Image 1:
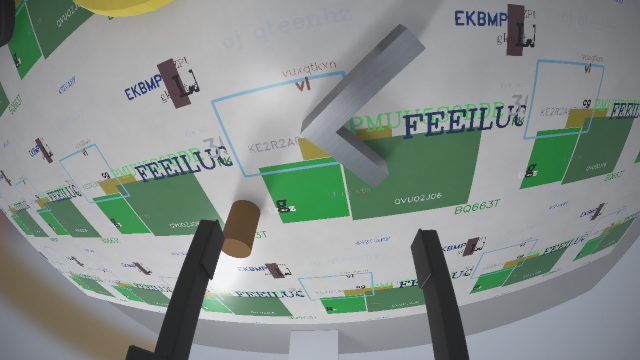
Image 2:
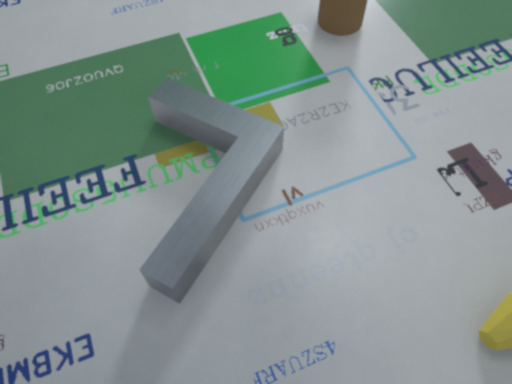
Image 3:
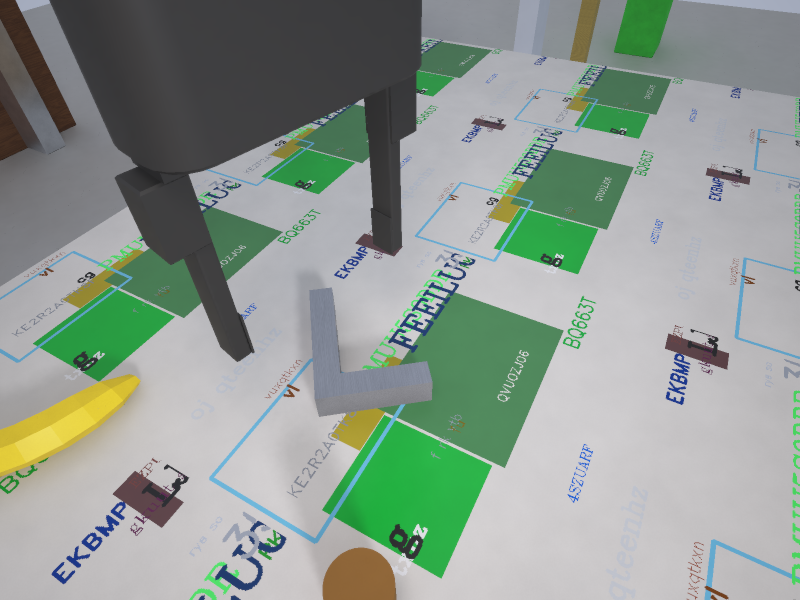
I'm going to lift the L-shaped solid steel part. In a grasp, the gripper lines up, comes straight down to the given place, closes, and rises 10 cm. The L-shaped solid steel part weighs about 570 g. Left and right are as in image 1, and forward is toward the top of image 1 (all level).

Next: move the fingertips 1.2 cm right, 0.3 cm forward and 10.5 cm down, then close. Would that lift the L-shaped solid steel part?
Yes

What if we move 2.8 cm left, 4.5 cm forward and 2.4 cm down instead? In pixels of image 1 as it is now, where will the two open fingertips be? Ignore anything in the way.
(170, 134) and (369, 139)

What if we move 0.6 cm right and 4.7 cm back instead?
(249, 274) and (403, 279)
